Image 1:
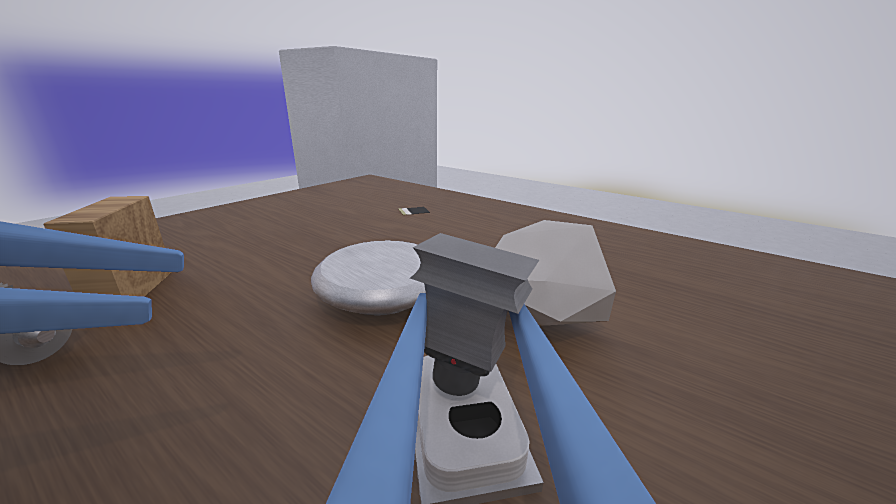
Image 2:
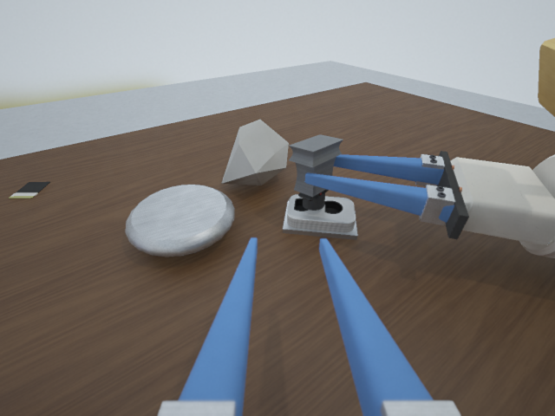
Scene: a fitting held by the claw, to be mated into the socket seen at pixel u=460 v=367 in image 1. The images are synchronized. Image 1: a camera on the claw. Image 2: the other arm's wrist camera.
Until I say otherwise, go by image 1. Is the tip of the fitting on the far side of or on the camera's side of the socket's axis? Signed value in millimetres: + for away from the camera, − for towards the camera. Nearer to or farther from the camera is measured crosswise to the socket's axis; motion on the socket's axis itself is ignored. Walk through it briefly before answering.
Image 1: tip at [455, 379], socket at [460, 367]
Image 2: tip at [313, 205], socket at [301, 204]
Let g be the gap along the axis, d the offset away from image 1's camera, and s the offset to the right in image 1
s ≈ -2.0 mm
In image 1 it looks -5.1 mm out along the axis: 0.76 g + 0.65 d = -5.1
In image 2 it looks 11.3 mm across the axis (right is positive): -0.97 d + 0.26 s = 11.3
Solving: g = 3.7 mm, d = -12.2 mm
Answer: -12.2
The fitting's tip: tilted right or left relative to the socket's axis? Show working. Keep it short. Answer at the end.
Tip at [455, 379]
50 mm back along its center line: [473, 277]
If it were straight, that would be at [458, 279]
The difference has a component of 15.4 px right
At about 2.56 px/mm, that's 15.4 / 2.56 = 6.0 mm
Its top leans asin(6.0 / 50) = 7° that way, so its tip points left
Answer: Left
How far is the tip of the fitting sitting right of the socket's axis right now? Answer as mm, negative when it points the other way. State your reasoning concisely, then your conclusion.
Tip at [455, 379], socket at [460, 367]
Gap along the axis ≈ 3.8 mm
Pushed straight in, it lands at [455, 386]
Its miss has a component of 4.3 px left
Scale that way ≈ 2.17 px/mm
Offset = 4.3 / 2.17 = 2.0 mm
Answer: -2.0
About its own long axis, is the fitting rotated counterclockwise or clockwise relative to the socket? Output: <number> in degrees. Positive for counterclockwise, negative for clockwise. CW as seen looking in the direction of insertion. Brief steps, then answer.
Across its tip, its midline runs from [435, 371] to [476, 388]
Matched to the socket, that would run from [433, 380] to [476, 379]
So it's rolled about 35° clockwise
Answer: -35
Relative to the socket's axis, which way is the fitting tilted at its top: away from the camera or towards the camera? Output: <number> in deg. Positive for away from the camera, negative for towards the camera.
3
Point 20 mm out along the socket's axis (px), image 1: [461, 332]
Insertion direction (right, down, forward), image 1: [-0.02, 0.92, 0.40]
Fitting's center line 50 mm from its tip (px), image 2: [316, 153]
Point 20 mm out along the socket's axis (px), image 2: [302, 187]
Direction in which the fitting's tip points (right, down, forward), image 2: [0.01, 0.87, 0.49]
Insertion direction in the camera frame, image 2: [0.00, 0.80, 0.60]
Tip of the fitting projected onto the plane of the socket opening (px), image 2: [312, 208]
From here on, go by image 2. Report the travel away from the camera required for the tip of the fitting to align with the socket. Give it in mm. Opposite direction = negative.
4.8
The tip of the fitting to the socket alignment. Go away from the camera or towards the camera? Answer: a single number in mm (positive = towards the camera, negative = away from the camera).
-4.8
